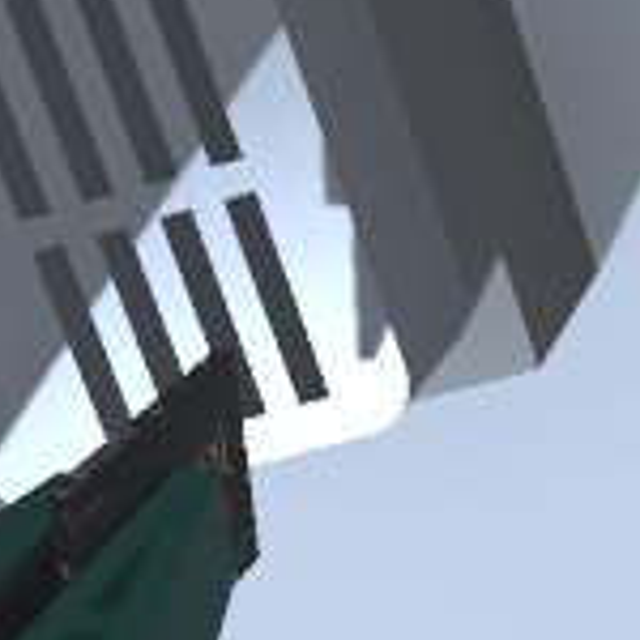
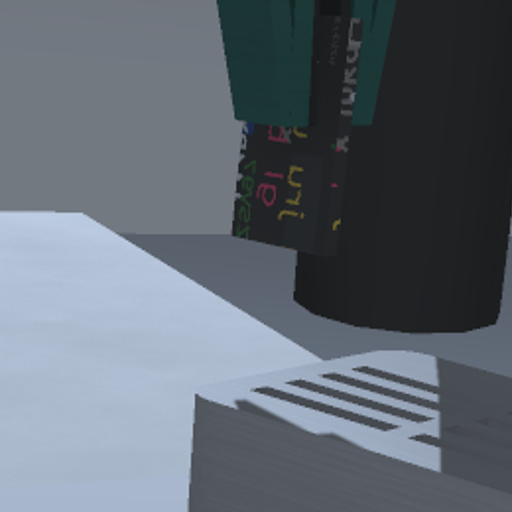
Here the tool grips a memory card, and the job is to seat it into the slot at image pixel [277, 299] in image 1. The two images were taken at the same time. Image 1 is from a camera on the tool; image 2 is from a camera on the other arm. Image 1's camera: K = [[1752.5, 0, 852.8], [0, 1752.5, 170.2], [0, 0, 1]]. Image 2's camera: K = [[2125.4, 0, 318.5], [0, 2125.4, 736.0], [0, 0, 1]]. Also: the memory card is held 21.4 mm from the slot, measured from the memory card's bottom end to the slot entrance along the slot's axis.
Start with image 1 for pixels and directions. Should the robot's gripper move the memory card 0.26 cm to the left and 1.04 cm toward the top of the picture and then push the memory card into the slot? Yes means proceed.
No. Tilt the memory card's back end 5° to the right and 5° toward the top of the picture, pivoting on its leading end. Twist it 16° anticlockwise, as seen from its back end. Then make that move, and slide it straight in.

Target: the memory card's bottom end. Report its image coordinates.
(238, 453)

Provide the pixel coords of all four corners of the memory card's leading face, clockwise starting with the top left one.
(215, 348), (234, 348), (260, 555), (242, 554)

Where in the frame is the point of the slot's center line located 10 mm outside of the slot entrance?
(246, 326)

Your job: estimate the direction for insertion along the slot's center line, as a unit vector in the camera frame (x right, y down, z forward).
[0.03, -0.22, 0.98]

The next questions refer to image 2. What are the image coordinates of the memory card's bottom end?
(282, 246)

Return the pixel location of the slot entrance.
(324, 408)

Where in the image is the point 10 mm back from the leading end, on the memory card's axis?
(289, 175)

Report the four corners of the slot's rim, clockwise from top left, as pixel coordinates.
(248, 389), (266, 386), (402, 427), (385, 431)

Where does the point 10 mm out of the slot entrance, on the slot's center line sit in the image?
(330, 340)

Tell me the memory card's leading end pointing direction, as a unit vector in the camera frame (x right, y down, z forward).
[-0.12, 0.95, 0.29]

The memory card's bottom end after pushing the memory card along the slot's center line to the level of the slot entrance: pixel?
(270, 391)

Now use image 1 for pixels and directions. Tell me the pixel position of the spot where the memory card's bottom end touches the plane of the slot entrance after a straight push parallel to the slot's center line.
(305, 385)

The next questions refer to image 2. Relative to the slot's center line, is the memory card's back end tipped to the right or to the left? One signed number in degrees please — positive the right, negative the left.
2

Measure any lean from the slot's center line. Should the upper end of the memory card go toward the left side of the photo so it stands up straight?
Yes

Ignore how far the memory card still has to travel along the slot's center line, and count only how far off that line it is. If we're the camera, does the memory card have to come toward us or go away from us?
toward us
